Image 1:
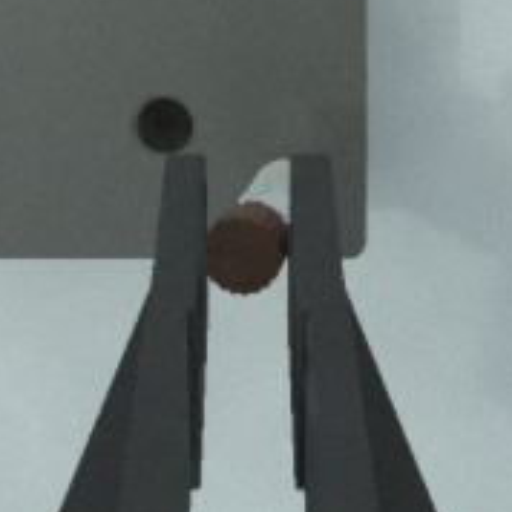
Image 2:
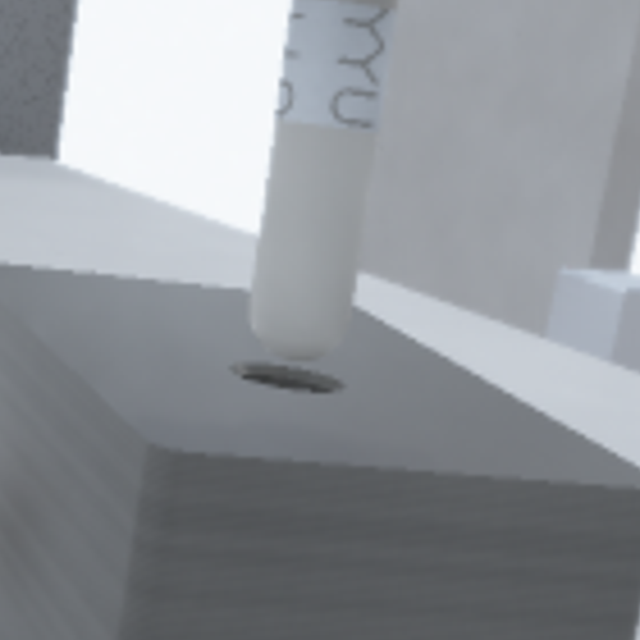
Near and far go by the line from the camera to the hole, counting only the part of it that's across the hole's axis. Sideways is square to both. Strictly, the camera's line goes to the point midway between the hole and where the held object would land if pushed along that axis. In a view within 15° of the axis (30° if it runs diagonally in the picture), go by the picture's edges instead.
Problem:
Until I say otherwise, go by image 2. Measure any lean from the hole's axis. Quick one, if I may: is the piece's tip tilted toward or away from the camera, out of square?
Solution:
Toward
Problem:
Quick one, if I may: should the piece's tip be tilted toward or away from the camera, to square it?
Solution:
Away
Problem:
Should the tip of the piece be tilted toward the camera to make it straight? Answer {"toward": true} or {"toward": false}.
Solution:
{"toward": false}
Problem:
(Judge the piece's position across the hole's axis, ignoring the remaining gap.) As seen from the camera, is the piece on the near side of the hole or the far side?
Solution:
near
